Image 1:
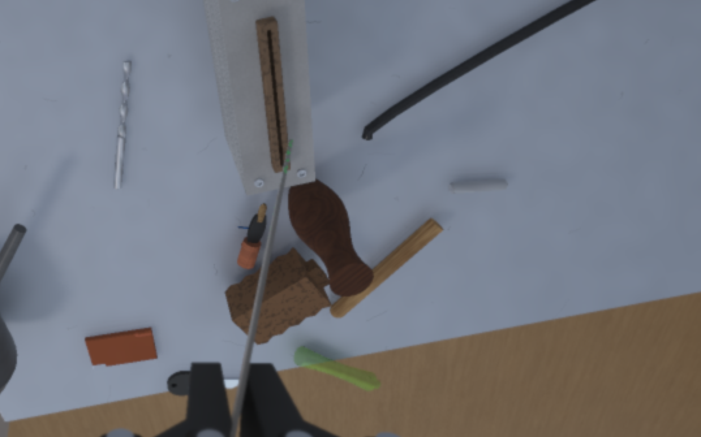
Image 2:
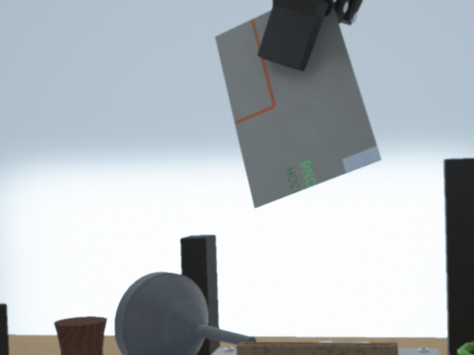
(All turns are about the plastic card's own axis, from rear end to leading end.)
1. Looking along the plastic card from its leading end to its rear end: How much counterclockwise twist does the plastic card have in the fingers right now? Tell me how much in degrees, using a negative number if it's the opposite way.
-2
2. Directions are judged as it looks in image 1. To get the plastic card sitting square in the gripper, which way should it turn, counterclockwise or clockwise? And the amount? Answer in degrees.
2° clockwise
